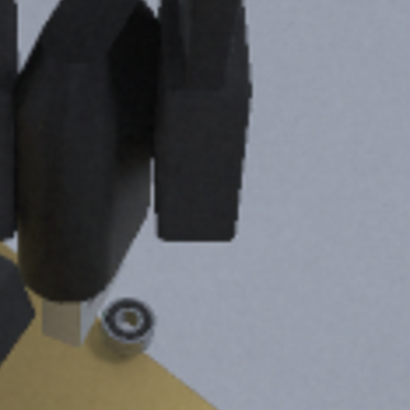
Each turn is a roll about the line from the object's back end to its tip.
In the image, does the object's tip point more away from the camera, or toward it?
away
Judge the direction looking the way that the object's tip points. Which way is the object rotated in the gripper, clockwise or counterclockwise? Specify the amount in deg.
clockwise, 24.5°
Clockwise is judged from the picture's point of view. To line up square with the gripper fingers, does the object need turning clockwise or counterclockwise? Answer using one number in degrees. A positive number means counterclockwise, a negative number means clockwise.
24.5
